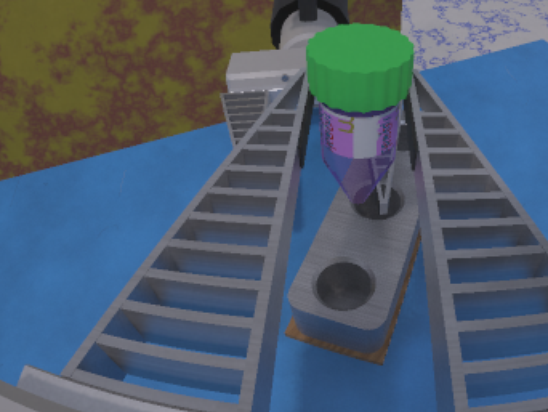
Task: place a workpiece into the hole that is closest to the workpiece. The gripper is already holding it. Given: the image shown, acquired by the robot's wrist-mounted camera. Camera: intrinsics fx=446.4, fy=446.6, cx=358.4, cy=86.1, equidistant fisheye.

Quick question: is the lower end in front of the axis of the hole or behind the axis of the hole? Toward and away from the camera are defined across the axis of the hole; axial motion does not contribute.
Behind
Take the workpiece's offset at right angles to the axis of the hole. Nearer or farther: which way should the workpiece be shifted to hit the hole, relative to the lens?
Nearer
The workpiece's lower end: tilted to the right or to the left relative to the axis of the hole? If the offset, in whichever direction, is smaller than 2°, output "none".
none
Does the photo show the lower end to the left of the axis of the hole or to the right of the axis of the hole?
Right
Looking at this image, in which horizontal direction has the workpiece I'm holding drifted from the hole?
To the right.
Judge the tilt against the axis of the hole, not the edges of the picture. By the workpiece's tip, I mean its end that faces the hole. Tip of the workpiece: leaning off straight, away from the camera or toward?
Toward
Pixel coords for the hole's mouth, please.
[343, 282]
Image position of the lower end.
[357, 197]
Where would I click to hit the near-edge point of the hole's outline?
[344, 306]
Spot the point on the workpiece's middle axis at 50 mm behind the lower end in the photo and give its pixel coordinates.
[359, 79]
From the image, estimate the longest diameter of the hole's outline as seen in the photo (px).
56 px
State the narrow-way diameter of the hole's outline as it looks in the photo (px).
47 px
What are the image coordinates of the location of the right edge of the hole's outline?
[371, 281]
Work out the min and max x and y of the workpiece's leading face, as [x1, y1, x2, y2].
[349, 191, 365, 204]
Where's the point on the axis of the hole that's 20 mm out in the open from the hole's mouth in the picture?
[341, 259]
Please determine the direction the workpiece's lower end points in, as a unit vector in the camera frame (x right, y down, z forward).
[-0.01, 0.84, 0.54]
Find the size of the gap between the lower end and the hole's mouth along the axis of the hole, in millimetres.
57.4 mm
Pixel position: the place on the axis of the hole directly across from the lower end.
[338, 203]
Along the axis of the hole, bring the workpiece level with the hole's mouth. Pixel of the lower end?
[358, 278]
